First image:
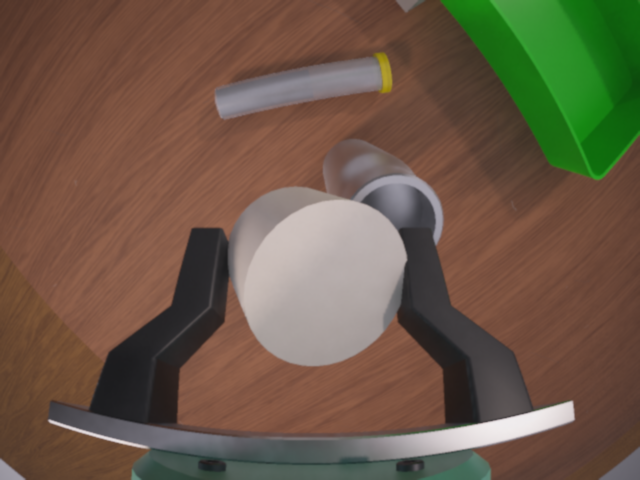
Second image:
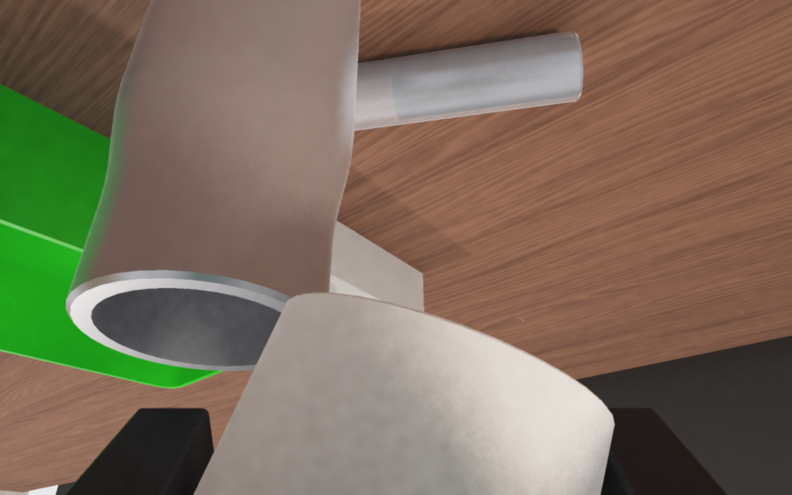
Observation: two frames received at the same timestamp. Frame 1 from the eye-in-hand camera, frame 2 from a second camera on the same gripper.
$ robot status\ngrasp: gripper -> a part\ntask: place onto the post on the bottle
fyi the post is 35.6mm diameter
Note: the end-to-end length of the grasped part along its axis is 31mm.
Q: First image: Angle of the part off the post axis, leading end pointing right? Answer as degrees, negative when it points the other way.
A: -21.5
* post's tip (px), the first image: (395, 226)
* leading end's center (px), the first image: (293, 254)
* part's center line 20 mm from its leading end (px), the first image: (317, 275)
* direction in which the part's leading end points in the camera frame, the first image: [-0.35, -0.22, 0.91]
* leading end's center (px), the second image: (439, 370)
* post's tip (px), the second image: (202, 333)
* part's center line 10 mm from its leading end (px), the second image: (412, 448)
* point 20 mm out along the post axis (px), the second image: (174, 482)
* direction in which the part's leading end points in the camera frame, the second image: [0.35, -0.85, 0.39]
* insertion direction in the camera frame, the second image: [0.00, -0.86, 0.51]
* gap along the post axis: 7.8 mm
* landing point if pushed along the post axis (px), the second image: (436, 314)
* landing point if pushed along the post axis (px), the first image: (294, 244)
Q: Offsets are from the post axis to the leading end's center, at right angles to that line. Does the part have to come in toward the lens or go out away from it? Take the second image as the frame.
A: out
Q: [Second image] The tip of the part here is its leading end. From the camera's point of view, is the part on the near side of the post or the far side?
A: The near side.
